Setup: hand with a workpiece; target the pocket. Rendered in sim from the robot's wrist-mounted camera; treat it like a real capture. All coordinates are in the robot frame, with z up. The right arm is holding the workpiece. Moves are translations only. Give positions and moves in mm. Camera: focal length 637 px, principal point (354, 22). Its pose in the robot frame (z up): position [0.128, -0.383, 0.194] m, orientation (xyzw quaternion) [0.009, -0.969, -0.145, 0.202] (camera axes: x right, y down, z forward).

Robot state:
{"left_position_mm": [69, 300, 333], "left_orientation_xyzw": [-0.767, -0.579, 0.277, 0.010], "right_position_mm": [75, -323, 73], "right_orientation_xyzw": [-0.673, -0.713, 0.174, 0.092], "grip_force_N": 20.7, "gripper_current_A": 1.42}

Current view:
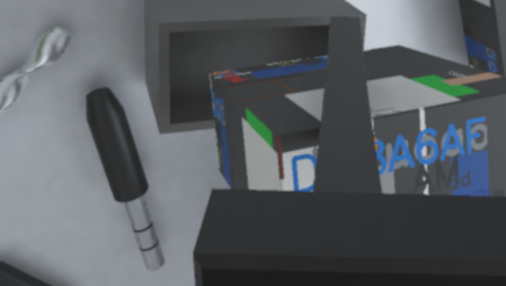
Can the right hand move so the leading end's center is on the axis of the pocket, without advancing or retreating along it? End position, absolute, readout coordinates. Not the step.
[82, -326, 73]
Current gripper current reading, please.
1.42 A
